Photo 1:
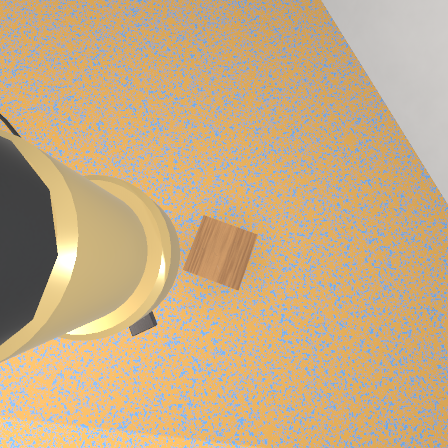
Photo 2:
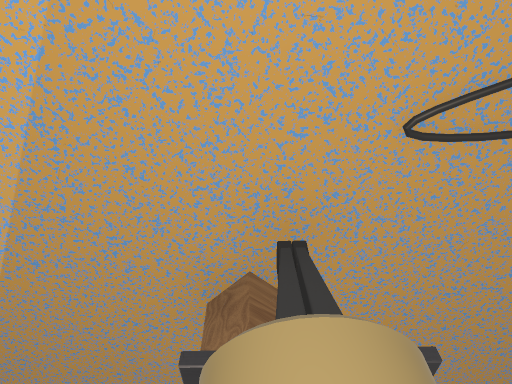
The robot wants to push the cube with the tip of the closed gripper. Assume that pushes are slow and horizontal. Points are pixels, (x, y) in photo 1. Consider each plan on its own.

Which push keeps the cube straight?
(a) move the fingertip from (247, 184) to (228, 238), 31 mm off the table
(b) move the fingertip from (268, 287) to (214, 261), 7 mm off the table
(a)
